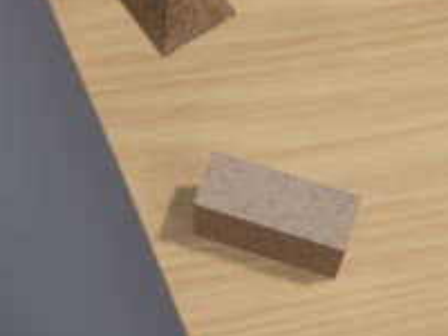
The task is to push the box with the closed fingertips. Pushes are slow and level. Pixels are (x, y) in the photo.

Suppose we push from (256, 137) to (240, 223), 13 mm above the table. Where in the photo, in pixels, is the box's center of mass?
(275, 216)

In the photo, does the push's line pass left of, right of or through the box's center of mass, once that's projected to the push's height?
Left of it

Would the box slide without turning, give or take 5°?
No
